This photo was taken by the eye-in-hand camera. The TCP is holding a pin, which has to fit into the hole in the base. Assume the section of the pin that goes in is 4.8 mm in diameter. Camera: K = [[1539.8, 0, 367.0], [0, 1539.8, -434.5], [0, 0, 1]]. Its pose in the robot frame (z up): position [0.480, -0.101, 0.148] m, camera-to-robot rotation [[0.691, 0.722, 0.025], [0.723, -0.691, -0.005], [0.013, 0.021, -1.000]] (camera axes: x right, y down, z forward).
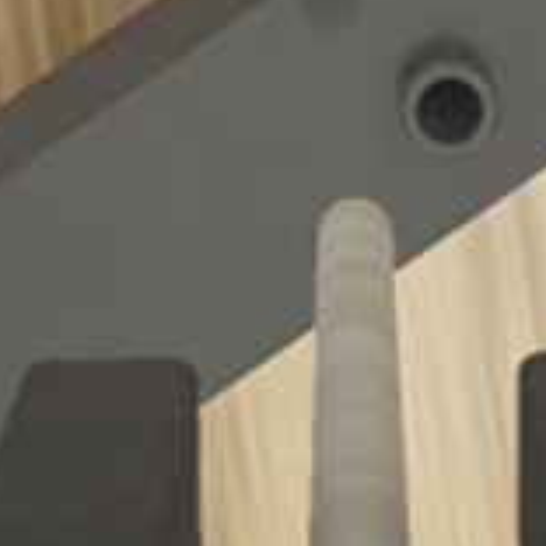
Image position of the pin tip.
(355, 234)

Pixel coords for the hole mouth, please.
(449, 111)

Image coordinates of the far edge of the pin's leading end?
(358, 269)

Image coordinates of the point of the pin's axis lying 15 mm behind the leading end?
(357, 368)

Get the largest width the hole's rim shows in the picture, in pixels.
69

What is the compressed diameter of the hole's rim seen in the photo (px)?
68

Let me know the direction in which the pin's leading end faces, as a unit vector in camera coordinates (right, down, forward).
[-0.01, -0.06, 1.00]

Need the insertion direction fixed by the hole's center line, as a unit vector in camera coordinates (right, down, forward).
[-0.01, -0.02, 1.00]

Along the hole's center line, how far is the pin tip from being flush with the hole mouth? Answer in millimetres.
17 mm

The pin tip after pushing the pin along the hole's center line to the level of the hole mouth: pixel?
(354, 130)

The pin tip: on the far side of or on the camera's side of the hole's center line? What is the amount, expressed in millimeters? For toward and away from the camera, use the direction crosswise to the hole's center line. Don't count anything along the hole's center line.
1 mm to the far side

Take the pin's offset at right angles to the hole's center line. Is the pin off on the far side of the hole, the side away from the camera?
Yes

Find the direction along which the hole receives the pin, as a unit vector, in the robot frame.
[0.00, 0.00, -1.00]

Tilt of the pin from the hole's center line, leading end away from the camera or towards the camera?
Towards

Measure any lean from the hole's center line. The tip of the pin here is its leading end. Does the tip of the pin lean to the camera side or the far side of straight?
It leans to the camera side, by 2.3°.

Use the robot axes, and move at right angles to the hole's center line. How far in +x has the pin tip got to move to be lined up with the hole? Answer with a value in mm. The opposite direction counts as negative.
4

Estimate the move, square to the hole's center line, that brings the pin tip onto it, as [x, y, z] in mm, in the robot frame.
[4.0, 6.3, 0.0]
